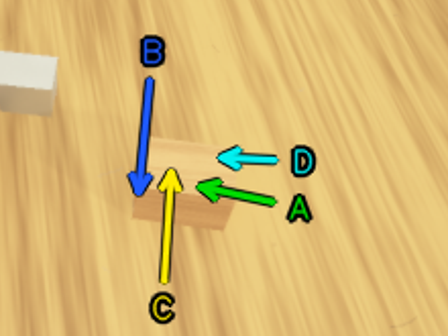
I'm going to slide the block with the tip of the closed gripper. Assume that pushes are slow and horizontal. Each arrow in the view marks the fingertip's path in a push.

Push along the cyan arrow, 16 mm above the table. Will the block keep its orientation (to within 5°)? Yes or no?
No

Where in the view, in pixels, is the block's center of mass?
(183, 183)

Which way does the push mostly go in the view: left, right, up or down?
left
